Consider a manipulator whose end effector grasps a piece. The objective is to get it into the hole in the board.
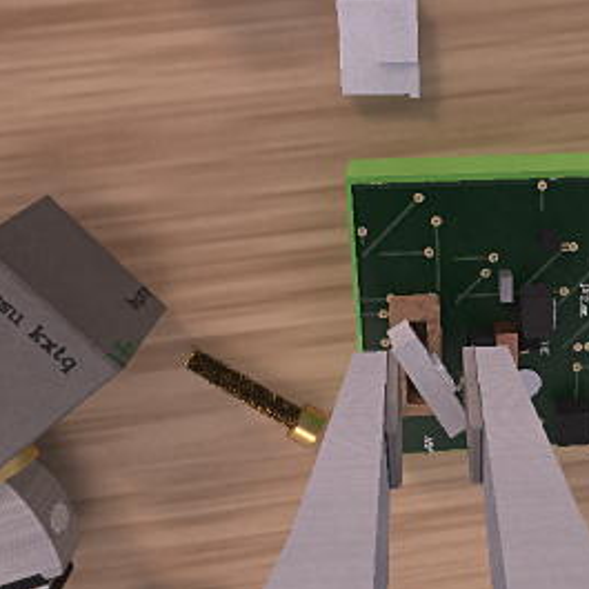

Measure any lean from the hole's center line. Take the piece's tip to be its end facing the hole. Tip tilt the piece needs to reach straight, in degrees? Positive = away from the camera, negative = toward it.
-9.1°
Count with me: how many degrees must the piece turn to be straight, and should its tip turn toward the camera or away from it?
9.1 degrees, toward the camera.
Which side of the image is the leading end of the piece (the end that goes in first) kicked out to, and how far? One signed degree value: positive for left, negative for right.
7.5°
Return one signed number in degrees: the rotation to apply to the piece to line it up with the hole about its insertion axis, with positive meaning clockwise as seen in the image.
29.0
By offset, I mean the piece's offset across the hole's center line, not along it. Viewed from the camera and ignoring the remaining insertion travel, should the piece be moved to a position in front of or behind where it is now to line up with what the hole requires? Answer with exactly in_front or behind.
behind
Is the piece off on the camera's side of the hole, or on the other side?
the camera's side
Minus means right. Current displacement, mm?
-1 mm
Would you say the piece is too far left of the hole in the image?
No
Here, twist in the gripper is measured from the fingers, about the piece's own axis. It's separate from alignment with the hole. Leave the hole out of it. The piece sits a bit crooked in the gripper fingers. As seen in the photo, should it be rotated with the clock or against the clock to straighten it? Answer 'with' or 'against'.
with
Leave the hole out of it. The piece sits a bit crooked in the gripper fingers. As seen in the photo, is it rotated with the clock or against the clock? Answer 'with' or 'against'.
against
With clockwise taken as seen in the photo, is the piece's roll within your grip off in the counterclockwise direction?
Yes
